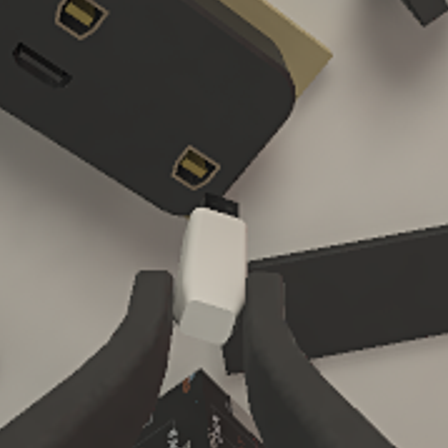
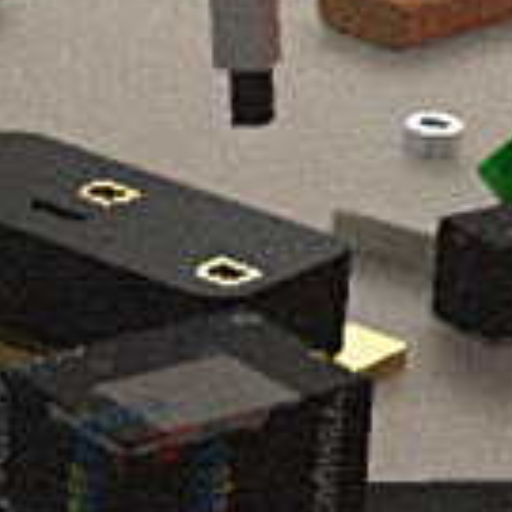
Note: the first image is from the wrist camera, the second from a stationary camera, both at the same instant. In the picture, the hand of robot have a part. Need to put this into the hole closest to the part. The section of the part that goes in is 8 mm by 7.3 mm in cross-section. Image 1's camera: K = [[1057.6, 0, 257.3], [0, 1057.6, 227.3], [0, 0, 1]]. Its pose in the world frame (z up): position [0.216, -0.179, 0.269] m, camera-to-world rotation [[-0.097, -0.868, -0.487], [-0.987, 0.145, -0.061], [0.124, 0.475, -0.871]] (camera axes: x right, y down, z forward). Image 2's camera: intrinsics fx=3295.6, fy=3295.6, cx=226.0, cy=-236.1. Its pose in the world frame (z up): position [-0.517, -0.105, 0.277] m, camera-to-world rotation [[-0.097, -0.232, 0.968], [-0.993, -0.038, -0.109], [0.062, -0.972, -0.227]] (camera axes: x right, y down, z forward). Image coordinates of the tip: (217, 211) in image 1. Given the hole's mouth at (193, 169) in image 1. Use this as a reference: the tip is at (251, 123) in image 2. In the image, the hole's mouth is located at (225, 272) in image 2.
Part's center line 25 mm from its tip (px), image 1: (213, 257)
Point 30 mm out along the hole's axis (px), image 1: (203, 225)
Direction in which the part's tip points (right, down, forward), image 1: [0.00, -0.39, 0.92]
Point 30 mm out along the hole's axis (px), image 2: (235, 131)
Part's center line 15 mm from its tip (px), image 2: (246, 50)
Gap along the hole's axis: 30.5 mm
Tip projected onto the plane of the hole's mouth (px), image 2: (241, 266)
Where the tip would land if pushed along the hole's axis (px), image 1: (206, 155)
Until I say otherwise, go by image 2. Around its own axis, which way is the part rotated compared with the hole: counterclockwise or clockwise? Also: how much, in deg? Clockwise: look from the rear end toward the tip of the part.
19.2 degrees counterclockwise
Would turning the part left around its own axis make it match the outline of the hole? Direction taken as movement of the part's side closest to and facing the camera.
Yes
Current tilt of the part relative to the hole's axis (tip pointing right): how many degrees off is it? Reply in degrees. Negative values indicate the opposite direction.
7.2
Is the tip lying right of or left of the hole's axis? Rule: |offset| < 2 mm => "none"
Right
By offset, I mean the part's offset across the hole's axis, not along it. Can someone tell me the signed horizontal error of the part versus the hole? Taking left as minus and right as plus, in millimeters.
+3.1 mm
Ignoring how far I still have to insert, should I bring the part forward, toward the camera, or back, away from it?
I should bring it forward.
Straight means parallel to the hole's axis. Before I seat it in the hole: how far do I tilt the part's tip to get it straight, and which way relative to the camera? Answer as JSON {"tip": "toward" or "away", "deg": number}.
{"tip": "away", "deg": 5.3}
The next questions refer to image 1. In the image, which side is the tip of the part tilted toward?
Right
